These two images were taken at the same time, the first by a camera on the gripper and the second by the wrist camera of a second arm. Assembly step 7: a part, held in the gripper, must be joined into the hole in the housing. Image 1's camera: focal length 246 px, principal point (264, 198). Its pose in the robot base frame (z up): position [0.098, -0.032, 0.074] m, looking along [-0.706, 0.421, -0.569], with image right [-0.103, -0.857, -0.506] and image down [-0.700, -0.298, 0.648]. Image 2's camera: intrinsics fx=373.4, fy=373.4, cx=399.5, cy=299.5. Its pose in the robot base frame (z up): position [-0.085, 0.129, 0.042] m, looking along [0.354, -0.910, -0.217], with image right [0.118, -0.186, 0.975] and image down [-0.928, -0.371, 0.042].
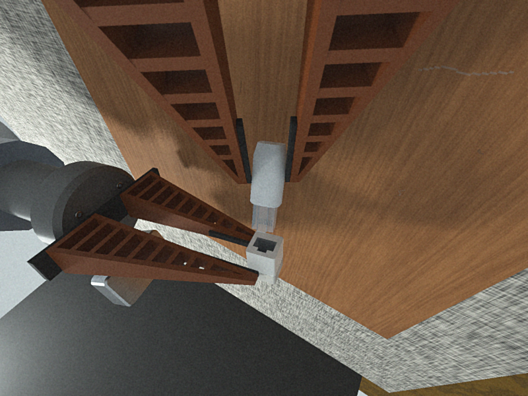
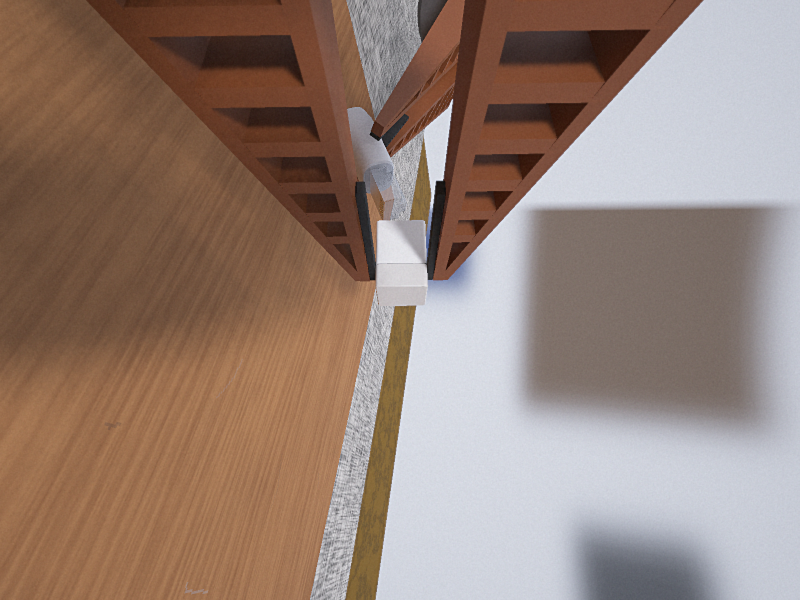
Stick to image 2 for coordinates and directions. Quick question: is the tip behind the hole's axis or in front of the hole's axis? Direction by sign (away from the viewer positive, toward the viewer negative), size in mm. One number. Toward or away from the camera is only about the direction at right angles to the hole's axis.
-2
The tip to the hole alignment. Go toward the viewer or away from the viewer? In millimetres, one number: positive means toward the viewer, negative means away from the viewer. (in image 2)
-2
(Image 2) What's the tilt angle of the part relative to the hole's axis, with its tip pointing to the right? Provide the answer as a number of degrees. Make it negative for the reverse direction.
20
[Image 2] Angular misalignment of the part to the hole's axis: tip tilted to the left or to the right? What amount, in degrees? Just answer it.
20° right
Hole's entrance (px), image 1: (264, 244)
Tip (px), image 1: (263, 228)
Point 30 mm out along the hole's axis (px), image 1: (262, 202)
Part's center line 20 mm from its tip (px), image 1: (266, 193)
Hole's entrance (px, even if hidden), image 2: (400, 234)
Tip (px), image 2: (392, 210)
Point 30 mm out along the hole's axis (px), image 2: (400, 167)
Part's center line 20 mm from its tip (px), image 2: (373, 169)
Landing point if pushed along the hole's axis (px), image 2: (392, 231)
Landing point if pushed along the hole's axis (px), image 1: (264, 239)
